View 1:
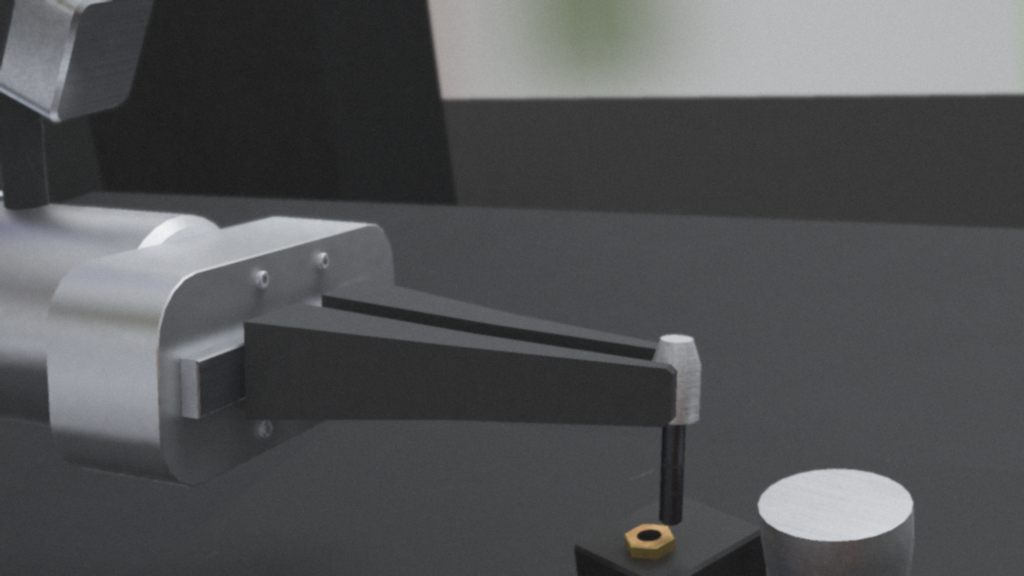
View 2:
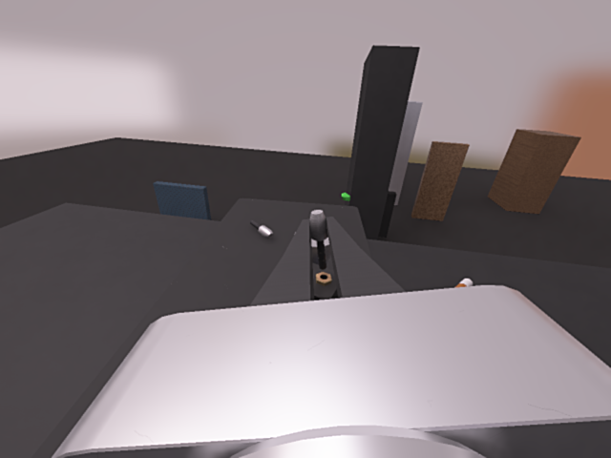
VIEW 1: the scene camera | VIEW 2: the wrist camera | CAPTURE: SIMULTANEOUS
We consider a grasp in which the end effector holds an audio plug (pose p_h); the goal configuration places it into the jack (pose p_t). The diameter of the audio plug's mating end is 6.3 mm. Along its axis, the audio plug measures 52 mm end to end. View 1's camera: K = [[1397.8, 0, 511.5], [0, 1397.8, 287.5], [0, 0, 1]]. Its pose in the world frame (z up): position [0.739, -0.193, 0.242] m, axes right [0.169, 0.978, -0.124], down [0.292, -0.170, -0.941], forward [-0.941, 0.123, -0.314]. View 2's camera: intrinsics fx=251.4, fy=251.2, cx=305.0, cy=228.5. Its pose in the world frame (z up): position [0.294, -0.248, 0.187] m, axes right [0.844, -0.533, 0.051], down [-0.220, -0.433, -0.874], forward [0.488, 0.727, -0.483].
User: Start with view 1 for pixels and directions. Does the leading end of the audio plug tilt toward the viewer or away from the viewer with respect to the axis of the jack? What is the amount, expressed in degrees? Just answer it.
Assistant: toward, 8°

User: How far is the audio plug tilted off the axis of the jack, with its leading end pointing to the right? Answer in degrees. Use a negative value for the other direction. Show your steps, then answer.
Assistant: Leading end at (670, 522)
50 mm back along its center line: (676, 345)
If it were straight, that would be at (653, 353)
The difference has a component of 24.1 px to the right
At about 3.79 px/mm, that's 24.1 / 3.79 = 6.4 mm
Its top leans asin(6.4 / 50) = 7° that way, so its leading end points to the left
Answer: -7

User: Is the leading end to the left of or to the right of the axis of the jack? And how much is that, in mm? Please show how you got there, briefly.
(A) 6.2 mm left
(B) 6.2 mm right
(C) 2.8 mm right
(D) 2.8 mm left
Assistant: Leading end at (670, 522), jack at (649, 535)
Gap along the axis ≈ 4.2 mm
Pushed straight in, it lands at (671, 536)
Its miss has a component of 22.4 px to the right
Scale that way ≈ 3.64 px/mm
Offset = 22.4 / 3.64 = 6.2 mm
Answer: B

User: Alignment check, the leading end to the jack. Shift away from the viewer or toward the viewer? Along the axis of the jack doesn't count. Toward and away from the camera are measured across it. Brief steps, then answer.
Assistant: View 1: leading end at (670, 522), jack at (649, 535)
View 2: leading end at (323, 268), jack at (323, 277)
Let g be the gap along the axis, d the offset away from view 1's camera, and s the offset to the right in view 1
s ≈ 6.2 mm
In view 1 it looks 2.9 mm out along the axis: 0.88 g + 0.48 d = 2.9
In view 2 it looks -1.5 mm across the axis (right is positive): -0.89 d - 0.46 s = -1.5
Solving: g = 4.1 mm, d = -1.5 mm
Answer: away
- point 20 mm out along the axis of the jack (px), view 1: (642, 470)
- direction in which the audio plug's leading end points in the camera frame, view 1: [-0.01, 0.98, 0.19]
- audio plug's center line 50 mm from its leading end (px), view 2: (317, 214)
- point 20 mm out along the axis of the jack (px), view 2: (325, 257)
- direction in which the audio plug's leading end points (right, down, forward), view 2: [0.12, 0.90, 0.41]
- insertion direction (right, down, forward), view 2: [-0.05, 0.87, 0.48]
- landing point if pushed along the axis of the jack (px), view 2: (322, 272)

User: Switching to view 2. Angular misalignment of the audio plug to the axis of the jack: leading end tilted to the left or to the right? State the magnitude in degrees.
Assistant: right, 10°

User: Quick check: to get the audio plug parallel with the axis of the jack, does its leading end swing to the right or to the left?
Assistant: left
